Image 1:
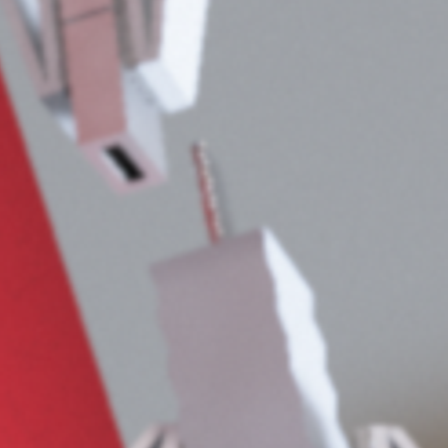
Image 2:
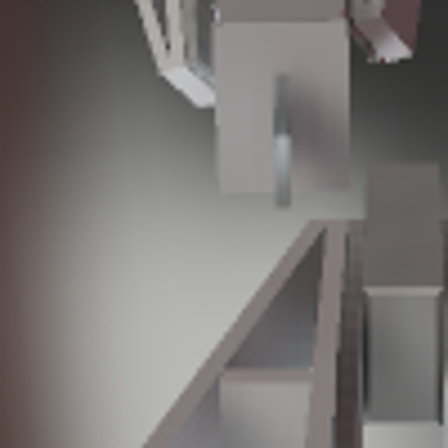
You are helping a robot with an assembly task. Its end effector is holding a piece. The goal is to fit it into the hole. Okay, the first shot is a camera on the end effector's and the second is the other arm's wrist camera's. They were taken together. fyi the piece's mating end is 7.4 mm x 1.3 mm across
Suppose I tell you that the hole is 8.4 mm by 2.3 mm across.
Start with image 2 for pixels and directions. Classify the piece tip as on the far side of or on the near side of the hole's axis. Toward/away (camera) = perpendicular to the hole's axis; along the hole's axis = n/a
near side

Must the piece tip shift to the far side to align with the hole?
yes

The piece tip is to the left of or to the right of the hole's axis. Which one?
left

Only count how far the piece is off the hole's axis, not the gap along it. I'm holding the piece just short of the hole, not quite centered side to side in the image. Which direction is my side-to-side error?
Leftward.

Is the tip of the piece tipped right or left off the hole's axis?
right

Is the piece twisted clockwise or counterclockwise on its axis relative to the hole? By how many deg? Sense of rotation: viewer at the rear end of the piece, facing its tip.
0°

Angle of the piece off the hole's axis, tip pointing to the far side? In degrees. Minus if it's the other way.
0
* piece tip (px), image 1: [206, 158]
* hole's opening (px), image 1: [123, 164]
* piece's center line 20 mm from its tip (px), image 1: [239, 315]
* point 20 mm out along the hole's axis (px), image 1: [142, 317]
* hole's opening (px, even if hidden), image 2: [403, 226]
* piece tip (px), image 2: [282, 172]
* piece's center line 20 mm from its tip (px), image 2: [282, 93]
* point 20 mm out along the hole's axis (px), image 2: [403, 140]
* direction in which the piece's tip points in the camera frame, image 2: [0.05, 0.40, -0.92]
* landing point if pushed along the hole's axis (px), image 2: [279, 193]
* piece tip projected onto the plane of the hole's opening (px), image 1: [201, 124]

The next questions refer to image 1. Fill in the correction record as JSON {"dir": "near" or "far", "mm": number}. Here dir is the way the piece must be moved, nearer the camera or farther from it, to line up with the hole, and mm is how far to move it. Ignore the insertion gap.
{"dir": "far", "mm": 6.3}
